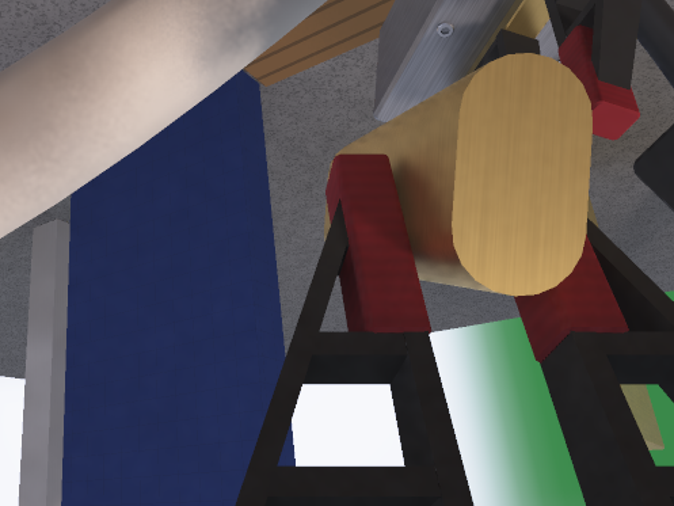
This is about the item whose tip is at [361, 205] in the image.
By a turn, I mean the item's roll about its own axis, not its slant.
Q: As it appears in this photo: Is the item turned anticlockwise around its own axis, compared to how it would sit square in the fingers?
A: No

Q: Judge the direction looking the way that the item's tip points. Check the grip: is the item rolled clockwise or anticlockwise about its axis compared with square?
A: Clockwise

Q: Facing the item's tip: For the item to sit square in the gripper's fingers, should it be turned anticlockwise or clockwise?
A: Clockwise
